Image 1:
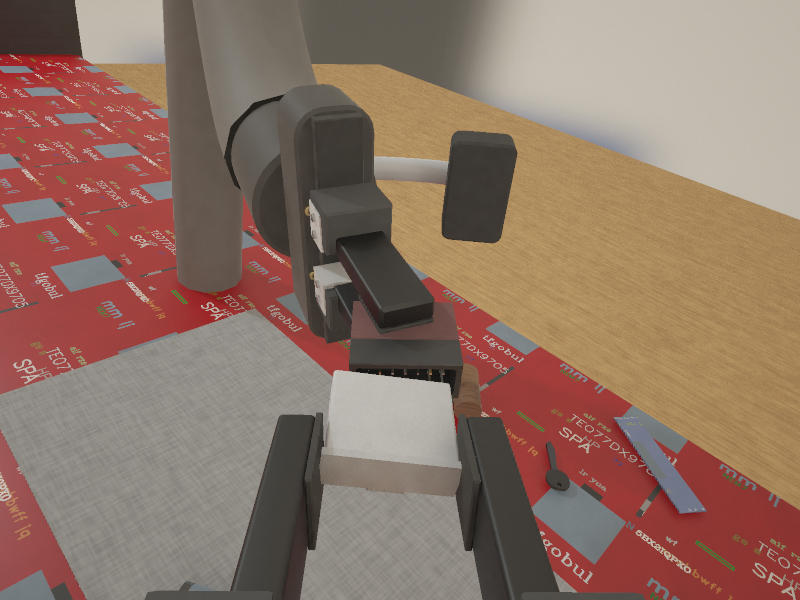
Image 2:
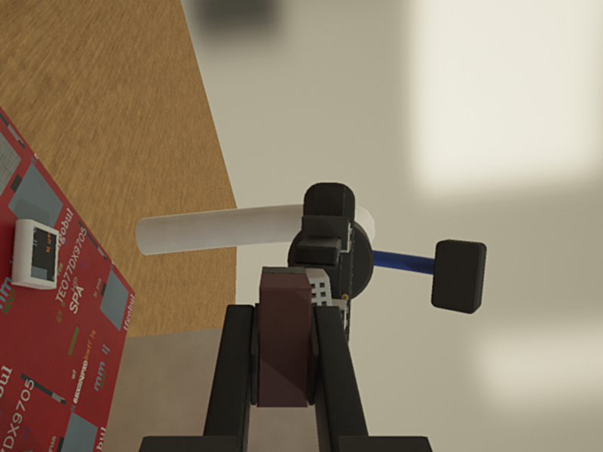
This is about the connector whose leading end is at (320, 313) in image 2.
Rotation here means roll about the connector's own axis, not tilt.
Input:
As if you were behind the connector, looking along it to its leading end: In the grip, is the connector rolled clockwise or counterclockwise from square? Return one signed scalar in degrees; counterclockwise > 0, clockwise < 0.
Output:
-8
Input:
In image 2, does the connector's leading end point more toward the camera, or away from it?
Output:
toward
